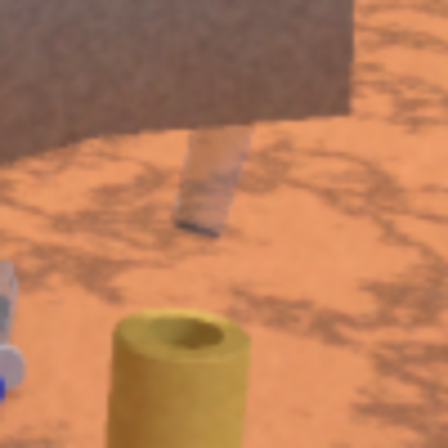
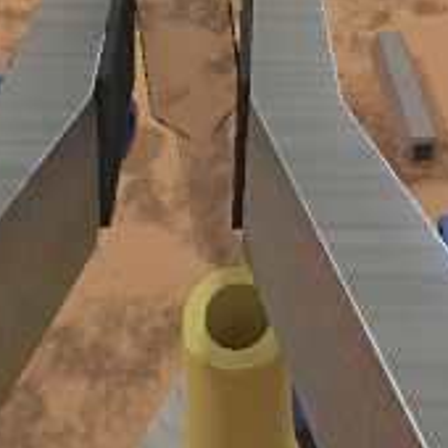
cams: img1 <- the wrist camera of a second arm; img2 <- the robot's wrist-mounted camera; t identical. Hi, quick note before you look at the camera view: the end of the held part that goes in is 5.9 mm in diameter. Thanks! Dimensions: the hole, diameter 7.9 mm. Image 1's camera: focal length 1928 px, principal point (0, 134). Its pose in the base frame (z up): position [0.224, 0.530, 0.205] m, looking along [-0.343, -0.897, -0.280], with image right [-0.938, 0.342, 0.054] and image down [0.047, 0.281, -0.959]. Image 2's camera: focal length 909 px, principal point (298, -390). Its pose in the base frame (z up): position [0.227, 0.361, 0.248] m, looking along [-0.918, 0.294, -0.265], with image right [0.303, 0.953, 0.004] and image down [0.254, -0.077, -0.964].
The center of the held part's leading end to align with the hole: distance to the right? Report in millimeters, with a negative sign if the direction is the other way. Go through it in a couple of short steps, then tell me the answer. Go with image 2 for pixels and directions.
Leading end at (217, 247), hole at (237, 315)
Gap along the axis ≈ 9.4 mm
Pushed straight in, it lands at (218, 308)
Its miss has a component of 18.6 px to the left
Scale that way ≈ 8.46 px/mm
Offset = 18.6 / 8.46 = 2.2 mm
Answer: 2.2
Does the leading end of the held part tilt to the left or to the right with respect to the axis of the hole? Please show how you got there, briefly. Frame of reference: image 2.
Leading end at (217, 247)
20 mm back along its center line: (194, 84)
If it were straight, that would be at (213, 106)
The difference has a component of 19.2 px to the left
At about 8.92 px/mm, that's 19.2 / 8.92 = 2.2 mm
Its top leans asin(2.2 / 20) = 6° that way, so its leading end points to the right
Answer: right
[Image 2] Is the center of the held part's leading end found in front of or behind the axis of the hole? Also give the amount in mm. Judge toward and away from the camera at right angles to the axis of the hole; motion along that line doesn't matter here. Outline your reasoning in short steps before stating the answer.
Image 2: leading end at (217, 247), hole at (237, 315)
Image 1: leading end at (196, 229), hole at (182, 332)
Let g be the gap along the axis, d the offset away from image 2's camera, and s the offset to the right in image 2
s ≈ -2.2 mm
In image 2 it looks 6.4 mm out along the axis: 0.6 g + 0.8 d + 0.01 s = 6.4
In image 1 it looks 9.6 mm out along the axis: 0.93 g + 0.1 d - 0.36 s = 9.6
Solving: g = 9.4 mm, d = 1.0 mm
Answer: behind, 1.0 mm
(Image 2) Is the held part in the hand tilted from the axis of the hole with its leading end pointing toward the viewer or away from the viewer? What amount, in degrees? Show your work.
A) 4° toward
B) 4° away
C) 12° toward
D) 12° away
Leading end at (217, 247)
20 mm back along its center line: (194, 84)
If it were straight, that would be at (213, 106)
The difference has a component of 27.7 px away from the viewer
At about 6.87 px/mm, that's 27.7 / 6.87 = 4.0 mm
Its top leans asin(4.0 / 20) = 12° that way, so its leading end points toward the viewer
Answer: C
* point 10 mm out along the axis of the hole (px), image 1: (191, 230)
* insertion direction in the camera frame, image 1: [-0.05, 0.96, 0.28]
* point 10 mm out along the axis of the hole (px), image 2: (236, 249)
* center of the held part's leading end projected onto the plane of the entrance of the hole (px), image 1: (187, 323)
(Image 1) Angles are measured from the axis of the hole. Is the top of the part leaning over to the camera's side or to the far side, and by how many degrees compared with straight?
To the far side, 9 degrees.
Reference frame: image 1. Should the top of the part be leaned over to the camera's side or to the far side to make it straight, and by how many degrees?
To the camera's side, 9 degrees.
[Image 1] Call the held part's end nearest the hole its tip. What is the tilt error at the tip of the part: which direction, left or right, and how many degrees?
Left, 10°
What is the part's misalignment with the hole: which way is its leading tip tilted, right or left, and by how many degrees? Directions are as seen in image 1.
Left, 10 degrees
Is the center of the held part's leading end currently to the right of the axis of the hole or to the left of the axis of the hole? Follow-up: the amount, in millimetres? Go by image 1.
right, 0.4 mm
